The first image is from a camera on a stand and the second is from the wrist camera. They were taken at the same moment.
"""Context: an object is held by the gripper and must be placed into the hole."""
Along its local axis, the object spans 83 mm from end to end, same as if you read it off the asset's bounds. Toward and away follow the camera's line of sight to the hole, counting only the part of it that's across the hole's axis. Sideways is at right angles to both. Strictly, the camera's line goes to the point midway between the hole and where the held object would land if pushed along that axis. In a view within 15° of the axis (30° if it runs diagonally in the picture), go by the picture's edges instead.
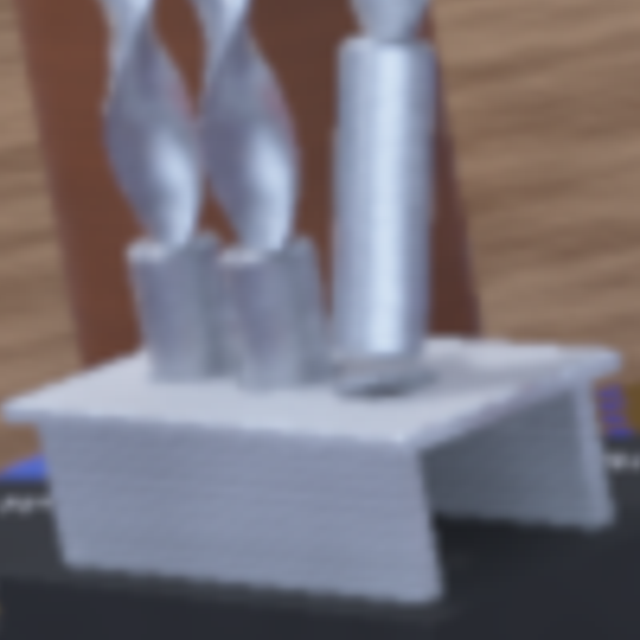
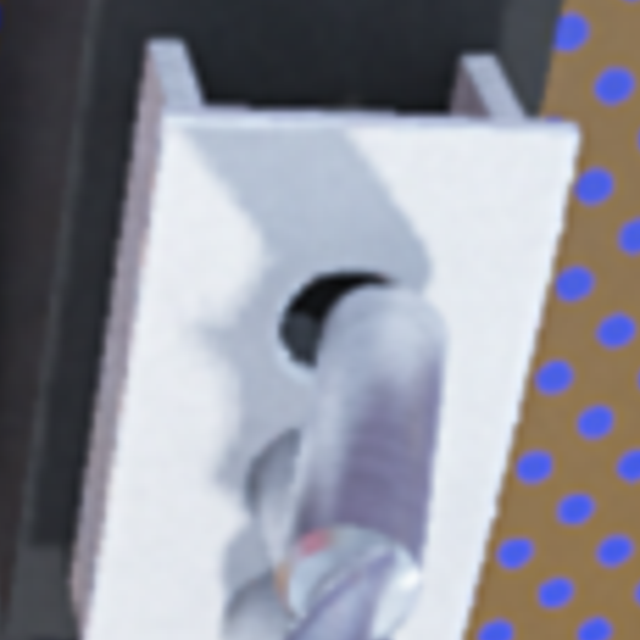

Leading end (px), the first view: (377, 359)
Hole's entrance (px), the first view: (386, 384)
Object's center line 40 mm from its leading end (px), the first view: (389, 17)
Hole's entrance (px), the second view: (343, 329)
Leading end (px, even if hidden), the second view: (387, 334)
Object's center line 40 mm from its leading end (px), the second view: (343, 616)
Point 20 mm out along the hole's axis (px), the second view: (391, 463)
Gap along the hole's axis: 4 mm
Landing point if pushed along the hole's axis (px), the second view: (378, 309)
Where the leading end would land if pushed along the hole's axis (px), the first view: (383, 391)
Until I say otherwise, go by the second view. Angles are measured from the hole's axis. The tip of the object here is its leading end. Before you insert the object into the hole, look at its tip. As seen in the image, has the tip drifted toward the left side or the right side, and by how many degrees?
The right side, 15 degrees
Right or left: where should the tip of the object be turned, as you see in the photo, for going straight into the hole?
left
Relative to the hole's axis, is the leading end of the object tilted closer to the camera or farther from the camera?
Farther
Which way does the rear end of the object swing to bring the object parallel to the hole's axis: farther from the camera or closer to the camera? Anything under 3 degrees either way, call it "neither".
Farther
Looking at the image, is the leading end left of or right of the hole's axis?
Right
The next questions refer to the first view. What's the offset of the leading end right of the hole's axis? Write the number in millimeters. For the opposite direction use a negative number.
-1
